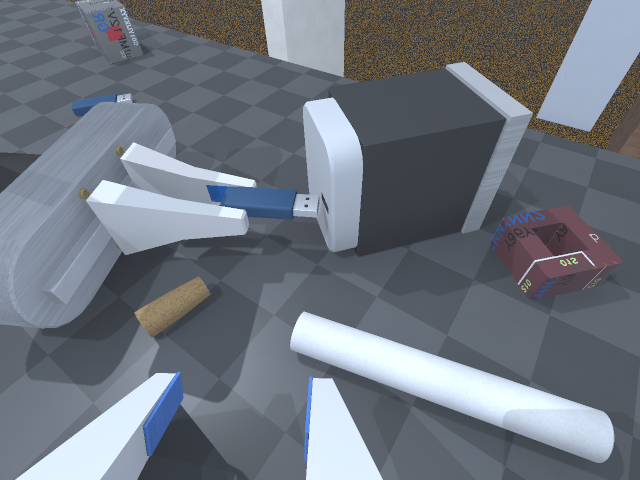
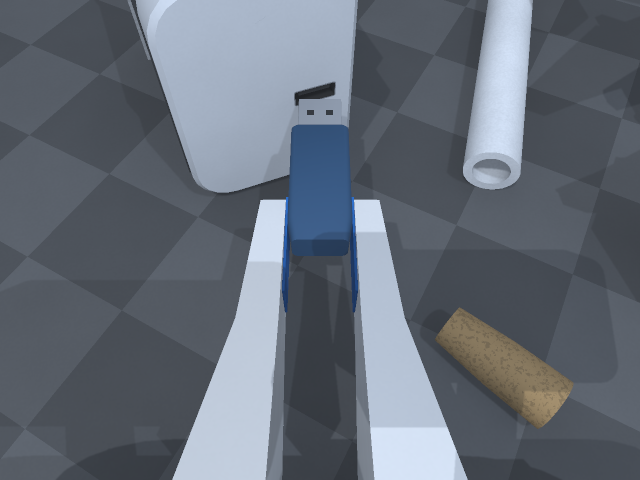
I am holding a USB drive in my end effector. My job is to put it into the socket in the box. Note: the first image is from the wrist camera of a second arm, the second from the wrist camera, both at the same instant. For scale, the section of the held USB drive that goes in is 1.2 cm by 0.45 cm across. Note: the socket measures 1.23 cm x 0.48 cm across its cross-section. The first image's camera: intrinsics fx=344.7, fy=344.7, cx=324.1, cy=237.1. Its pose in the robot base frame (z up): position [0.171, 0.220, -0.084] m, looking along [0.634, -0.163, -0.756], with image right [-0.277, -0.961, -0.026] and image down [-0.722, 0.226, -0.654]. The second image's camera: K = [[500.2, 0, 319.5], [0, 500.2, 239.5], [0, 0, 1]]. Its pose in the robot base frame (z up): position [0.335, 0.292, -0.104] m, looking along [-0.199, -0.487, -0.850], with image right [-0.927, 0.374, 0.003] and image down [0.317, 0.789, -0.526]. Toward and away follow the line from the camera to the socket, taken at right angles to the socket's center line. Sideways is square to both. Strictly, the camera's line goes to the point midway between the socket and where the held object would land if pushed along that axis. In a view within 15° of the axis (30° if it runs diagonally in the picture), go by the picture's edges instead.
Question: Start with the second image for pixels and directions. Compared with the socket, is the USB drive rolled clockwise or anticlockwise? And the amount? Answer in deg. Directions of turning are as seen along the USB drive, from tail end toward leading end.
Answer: 0°
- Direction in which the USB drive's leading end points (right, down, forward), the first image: [0.99, 0.07, -0.08]
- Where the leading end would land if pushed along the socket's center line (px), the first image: [325, 204]
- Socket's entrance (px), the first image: [325, 203]
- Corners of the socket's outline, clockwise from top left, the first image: [321, 192], [328, 208], [328, 214], [321, 198]
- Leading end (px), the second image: [320, 104]
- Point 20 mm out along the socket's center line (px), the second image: [342, 141]
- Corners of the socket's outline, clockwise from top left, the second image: [294, 92], [334, 81], [334, 94], [295, 105]
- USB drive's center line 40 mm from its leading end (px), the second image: [320, 218]
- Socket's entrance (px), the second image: [315, 93]
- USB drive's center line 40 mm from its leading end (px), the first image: [241, 201]
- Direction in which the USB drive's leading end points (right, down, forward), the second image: [0.00, -0.84, 0.54]
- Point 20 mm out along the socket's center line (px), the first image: [286, 211]
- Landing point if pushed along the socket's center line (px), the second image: [315, 96]
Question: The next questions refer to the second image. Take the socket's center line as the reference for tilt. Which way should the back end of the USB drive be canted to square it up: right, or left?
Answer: It should be canted right.
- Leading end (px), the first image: [318, 206]
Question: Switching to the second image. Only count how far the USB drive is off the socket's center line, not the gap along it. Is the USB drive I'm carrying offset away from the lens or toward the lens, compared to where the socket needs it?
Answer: It's offset away from the lens.
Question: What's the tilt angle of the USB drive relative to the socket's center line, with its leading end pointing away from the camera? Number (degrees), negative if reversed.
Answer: 9
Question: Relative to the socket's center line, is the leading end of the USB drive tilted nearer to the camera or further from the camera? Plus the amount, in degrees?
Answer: Further, 9°
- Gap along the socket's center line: 4 mm
